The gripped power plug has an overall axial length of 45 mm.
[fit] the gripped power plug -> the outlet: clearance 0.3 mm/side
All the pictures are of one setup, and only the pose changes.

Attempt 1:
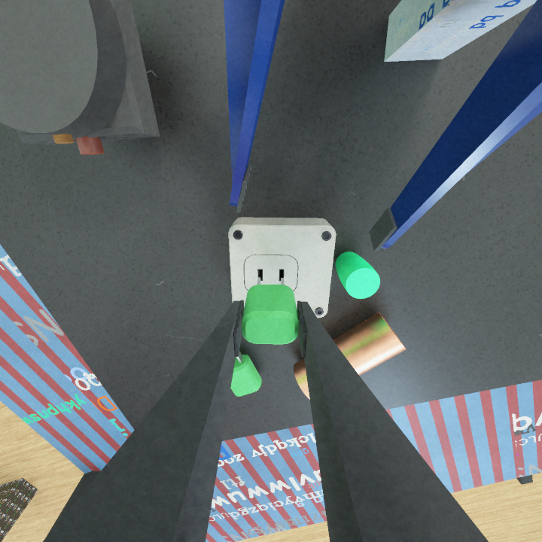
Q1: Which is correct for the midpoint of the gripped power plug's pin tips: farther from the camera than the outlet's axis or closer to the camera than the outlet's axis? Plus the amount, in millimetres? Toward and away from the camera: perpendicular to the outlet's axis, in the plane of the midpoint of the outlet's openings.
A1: 0 mm
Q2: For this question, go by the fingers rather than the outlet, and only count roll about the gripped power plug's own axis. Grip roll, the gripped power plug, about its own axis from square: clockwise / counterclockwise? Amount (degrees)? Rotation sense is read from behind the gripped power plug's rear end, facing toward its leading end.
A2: 0°
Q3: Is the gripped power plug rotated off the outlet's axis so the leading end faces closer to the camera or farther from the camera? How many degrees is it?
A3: 0°
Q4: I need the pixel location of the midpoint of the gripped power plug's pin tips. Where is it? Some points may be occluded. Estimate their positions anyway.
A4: (270, 282)

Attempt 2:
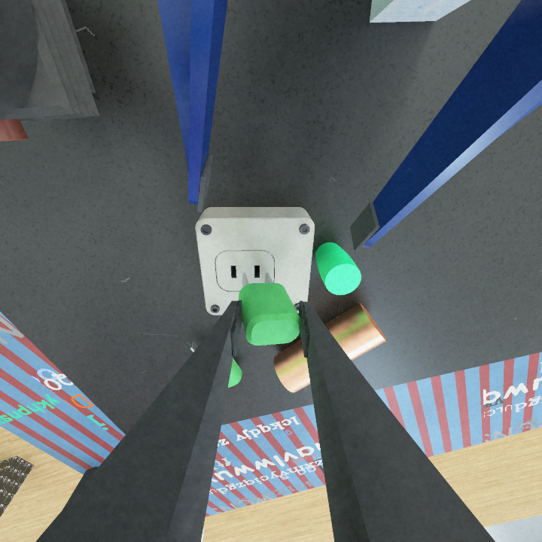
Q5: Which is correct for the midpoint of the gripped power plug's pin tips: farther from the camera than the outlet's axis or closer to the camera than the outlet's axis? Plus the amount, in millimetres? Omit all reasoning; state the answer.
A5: 3 mm farther
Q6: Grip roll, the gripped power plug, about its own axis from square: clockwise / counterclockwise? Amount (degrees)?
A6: 7° clockwise
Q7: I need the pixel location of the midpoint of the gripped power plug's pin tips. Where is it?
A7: (255, 277)

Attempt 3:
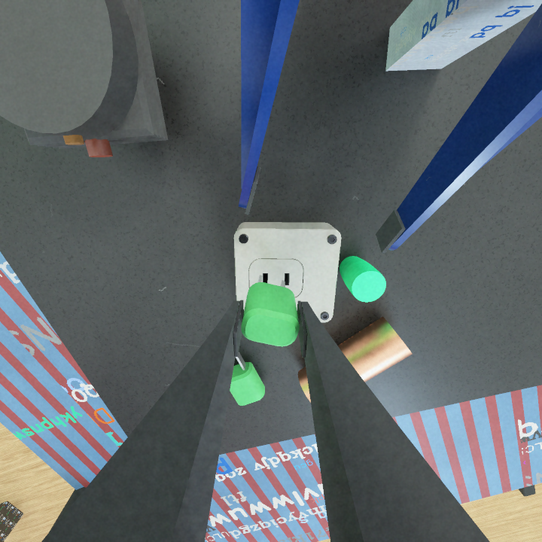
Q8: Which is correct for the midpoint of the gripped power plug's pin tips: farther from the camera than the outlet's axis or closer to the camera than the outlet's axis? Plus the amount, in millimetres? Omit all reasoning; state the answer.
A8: 2 mm closer
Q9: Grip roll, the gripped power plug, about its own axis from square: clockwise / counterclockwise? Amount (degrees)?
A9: 14° clockwise
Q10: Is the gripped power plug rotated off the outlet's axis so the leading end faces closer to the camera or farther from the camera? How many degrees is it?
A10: 2° closer
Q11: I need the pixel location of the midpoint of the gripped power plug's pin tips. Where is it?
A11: (270, 282)

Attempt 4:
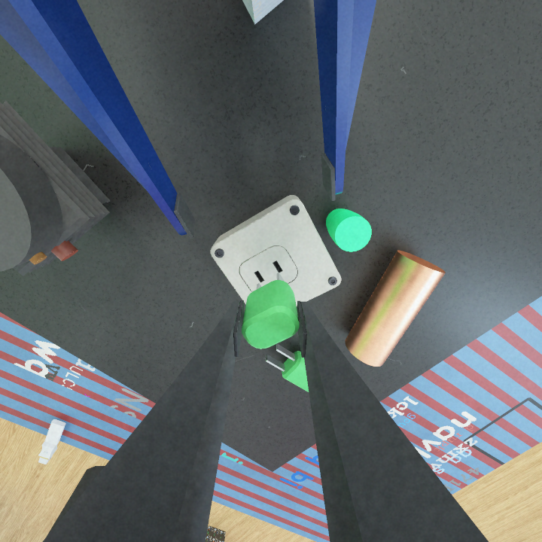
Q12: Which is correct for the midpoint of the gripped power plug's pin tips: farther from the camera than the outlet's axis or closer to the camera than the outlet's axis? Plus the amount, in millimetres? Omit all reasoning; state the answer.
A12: 1 mm farther
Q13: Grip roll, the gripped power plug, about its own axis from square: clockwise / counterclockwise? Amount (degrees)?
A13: 31° counterclockwise
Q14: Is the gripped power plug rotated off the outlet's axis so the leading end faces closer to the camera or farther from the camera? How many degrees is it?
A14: 0°
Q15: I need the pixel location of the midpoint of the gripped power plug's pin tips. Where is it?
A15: (270, 282)

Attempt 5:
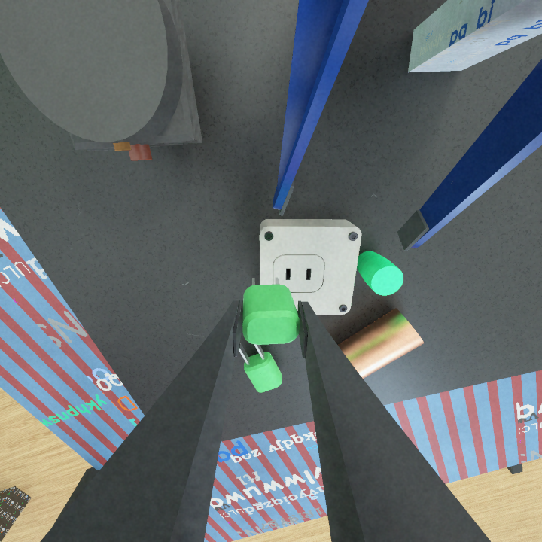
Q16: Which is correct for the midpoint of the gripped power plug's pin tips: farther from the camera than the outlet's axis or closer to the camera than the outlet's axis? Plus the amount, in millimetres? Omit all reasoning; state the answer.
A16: 6 mm closer
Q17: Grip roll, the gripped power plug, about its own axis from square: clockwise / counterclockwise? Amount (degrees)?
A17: 0°
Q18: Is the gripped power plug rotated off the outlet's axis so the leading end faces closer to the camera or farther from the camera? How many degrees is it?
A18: 1° closer
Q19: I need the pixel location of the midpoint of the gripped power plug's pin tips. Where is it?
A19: (264, 282)

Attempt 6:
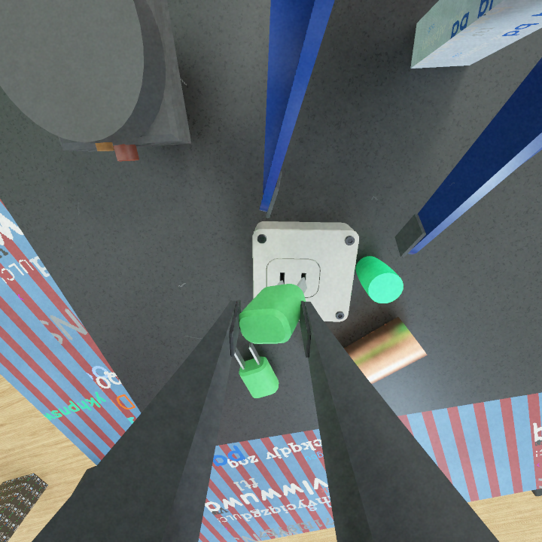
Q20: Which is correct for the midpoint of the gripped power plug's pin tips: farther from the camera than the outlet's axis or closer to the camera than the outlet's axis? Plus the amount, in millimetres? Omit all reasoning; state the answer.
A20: 3 mm closer
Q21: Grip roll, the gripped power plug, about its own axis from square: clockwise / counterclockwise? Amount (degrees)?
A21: 19° counterclockwise
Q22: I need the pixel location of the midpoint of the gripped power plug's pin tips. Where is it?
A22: (293, 284)
